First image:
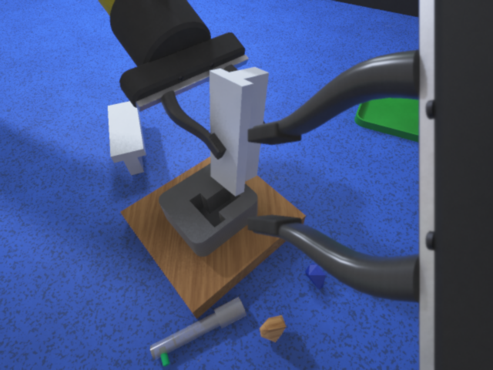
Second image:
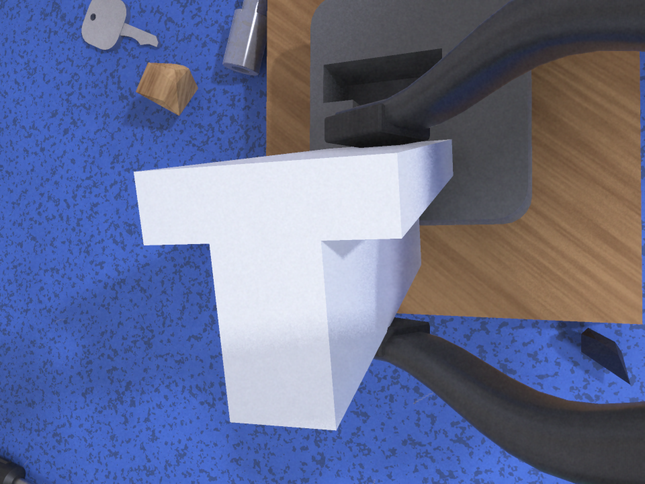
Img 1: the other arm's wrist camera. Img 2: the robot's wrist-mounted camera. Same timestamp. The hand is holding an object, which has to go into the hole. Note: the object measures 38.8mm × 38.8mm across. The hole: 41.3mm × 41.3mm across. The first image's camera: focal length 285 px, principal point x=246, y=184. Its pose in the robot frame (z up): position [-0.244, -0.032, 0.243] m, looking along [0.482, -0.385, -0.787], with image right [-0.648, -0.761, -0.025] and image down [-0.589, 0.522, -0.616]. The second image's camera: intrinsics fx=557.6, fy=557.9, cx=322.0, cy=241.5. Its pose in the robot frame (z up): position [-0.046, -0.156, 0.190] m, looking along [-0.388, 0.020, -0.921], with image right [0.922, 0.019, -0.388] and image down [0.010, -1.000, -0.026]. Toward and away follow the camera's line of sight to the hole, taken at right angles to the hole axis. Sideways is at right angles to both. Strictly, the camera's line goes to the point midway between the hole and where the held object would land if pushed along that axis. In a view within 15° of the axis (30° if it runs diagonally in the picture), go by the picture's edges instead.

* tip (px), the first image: x=237, y=178
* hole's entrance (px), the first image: x=218, y=201
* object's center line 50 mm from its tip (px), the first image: x=240, y=135
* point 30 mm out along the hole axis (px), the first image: x=214, y=182
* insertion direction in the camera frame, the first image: [0.03, 0.62, 0.79]
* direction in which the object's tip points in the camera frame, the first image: [-0.07, 0.77, 0.63]
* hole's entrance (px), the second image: x=380, y=118
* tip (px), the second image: x=391, y=205
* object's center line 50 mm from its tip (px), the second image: x=356, y=233
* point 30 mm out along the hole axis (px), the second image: x=349, y=93
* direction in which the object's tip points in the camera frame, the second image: [0.28, -0.19, 0.94]
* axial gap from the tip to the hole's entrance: 5.8 mm
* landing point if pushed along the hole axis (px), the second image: x=396, y=207
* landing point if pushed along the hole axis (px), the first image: x=237, y=182
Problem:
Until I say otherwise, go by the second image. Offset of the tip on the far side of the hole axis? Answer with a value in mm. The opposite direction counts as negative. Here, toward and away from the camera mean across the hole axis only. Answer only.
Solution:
-20.5
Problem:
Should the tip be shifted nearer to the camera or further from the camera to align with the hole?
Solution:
further
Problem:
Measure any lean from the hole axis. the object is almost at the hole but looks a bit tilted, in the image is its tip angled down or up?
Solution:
its tip is angled up.
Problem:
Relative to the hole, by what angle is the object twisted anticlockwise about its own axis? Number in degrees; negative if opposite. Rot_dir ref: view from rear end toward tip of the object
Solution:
1
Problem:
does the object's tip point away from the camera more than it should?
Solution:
yes
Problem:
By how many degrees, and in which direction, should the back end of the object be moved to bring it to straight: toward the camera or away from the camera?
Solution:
12°, away from the camera
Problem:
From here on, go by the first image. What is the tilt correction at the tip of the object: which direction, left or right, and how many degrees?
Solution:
Right, 7°
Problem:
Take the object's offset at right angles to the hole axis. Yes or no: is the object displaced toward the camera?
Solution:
No
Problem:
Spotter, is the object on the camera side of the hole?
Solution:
No
